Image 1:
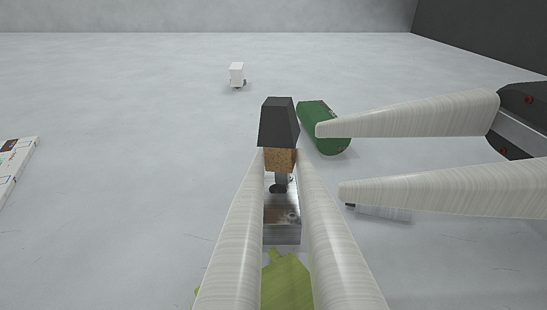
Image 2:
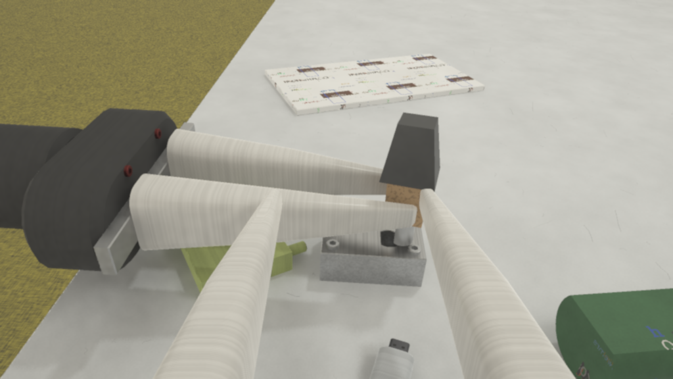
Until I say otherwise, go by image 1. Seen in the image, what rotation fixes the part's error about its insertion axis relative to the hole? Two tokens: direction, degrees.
anticlockwise 14
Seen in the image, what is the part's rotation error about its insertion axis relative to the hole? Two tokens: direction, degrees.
clockwise 14
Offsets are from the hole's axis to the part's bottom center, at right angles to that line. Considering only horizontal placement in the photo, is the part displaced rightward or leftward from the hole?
It's displaced rightward.
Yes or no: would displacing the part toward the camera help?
Yes
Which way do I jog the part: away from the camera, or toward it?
toward
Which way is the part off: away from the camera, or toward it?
away
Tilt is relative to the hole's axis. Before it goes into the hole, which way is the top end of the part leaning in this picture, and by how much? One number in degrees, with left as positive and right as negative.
4°
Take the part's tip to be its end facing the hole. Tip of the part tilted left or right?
Right
